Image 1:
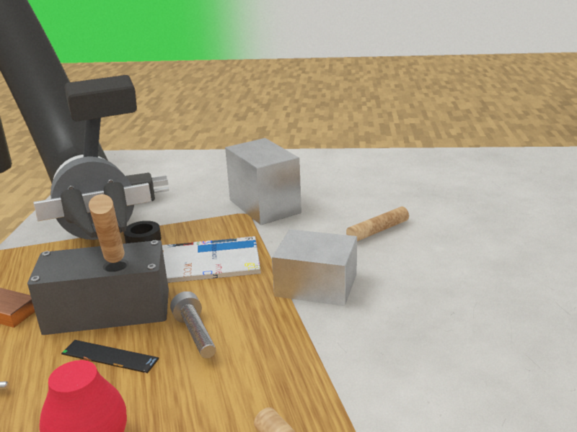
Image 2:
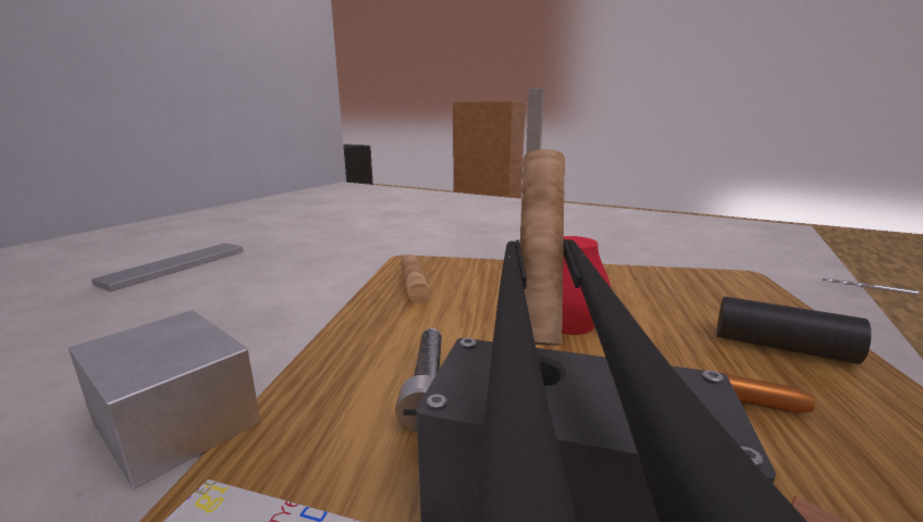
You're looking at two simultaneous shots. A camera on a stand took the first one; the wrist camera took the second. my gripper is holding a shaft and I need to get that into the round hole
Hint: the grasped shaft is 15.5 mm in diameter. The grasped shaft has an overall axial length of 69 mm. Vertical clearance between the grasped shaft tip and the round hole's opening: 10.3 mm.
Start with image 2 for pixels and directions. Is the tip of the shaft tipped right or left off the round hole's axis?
right

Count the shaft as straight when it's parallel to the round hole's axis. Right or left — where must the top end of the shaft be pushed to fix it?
It must be pushed to the right.

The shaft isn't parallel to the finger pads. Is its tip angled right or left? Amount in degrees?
left, 5°

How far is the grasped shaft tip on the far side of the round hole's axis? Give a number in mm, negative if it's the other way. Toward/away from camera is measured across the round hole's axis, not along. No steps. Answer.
0

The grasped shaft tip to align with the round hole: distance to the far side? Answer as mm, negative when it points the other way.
0

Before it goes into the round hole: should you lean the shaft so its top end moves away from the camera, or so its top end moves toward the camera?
toward
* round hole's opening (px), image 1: (115, 265)
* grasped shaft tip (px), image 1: (113, 253)
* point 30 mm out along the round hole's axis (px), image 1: (109, 231)
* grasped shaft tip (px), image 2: (538, 343)
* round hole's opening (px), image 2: (537, 369)
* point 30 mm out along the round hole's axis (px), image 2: (542, 290)
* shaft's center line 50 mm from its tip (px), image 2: (542, 206)
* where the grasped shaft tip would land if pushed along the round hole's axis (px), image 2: (536, 369)
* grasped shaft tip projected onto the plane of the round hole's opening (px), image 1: (116, 265)

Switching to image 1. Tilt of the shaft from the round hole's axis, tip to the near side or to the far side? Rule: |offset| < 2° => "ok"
far side
